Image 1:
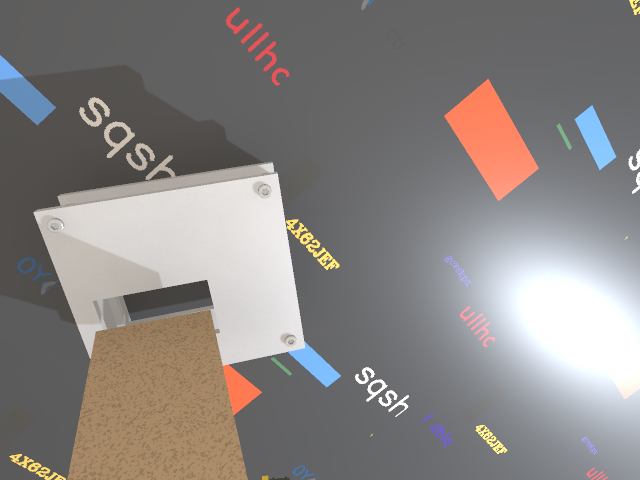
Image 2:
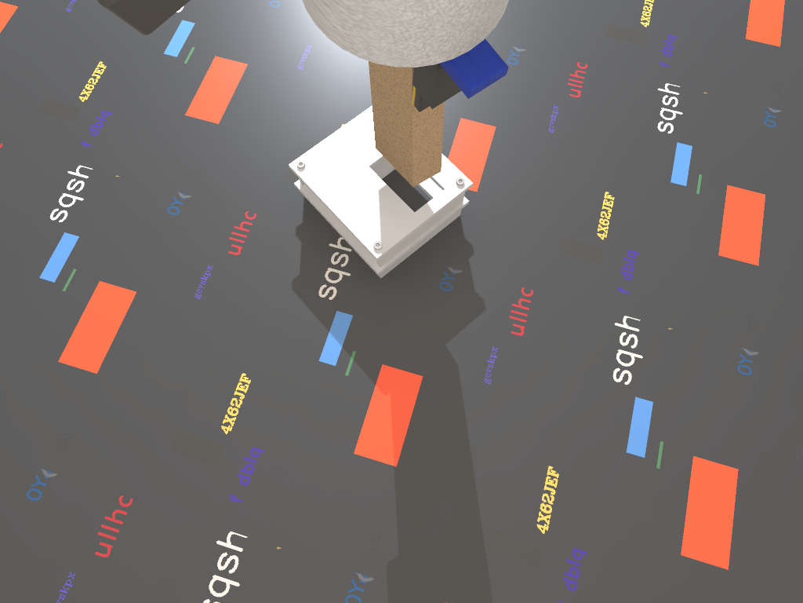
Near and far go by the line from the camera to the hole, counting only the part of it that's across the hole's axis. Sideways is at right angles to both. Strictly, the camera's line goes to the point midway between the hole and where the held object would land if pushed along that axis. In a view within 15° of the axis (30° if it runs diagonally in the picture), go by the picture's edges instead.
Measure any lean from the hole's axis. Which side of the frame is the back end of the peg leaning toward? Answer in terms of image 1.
Right

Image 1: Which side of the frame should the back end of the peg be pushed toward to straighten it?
Left

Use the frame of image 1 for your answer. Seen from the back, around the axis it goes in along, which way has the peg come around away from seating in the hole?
Clockwise

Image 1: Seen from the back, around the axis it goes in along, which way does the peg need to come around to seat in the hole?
Counterclockwise

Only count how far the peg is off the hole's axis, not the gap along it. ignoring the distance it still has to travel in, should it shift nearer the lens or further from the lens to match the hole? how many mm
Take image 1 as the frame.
nearer the lens, 1.2 mm

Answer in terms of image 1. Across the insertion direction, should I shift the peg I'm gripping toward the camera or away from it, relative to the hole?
I should shift it toward the camera.

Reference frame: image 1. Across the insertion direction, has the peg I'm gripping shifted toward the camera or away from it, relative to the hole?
It has shifted away from the camera.

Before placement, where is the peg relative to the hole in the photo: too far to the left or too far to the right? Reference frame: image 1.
It's too far to the right.

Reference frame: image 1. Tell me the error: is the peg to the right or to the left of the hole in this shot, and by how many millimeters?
To the right, 2.8 millimeters
